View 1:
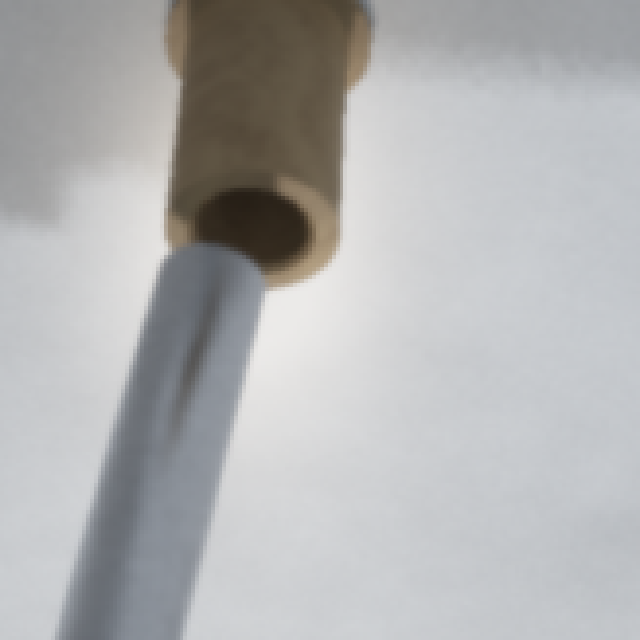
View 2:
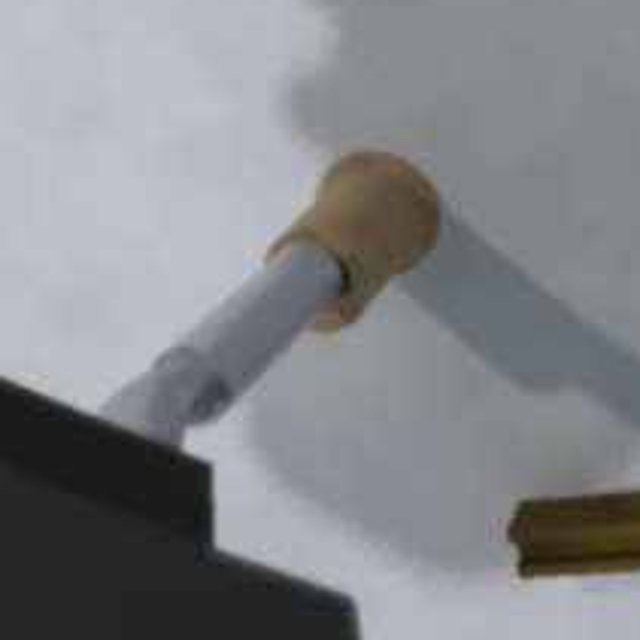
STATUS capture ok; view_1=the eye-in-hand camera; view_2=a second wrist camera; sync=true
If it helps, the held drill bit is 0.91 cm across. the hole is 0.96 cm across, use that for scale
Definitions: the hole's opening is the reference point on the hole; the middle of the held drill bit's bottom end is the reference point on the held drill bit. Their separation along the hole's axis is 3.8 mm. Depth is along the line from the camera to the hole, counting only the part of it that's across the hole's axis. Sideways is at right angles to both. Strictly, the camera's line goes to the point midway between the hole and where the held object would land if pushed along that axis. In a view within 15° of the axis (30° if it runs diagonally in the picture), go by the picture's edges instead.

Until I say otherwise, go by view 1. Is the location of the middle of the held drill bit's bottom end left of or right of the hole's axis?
Left
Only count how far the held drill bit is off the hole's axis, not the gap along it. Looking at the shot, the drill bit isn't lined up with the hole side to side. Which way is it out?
Left
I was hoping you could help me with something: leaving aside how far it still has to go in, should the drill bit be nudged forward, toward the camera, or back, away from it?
forward
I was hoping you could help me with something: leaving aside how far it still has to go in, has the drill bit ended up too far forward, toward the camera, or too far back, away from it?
back
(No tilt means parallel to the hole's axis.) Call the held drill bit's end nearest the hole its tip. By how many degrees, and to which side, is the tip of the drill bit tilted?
8° to the right
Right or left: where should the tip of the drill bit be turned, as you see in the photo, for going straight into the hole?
left
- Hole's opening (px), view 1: (251, 232)
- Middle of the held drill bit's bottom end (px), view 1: (214, 273)
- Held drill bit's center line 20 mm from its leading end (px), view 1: (161, 474)
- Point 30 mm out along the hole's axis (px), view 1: (227, 540)
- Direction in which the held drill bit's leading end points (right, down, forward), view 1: [0.15, -0.84, 0.52]
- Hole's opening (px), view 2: (314, 282)
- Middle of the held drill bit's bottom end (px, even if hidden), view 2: (308, 275)
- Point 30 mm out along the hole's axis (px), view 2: (215, 392)
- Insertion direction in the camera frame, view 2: [0.35, -0.29, 0.89]
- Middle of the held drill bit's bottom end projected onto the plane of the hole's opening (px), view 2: (320, 262)
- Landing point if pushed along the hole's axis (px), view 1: (218, 238)
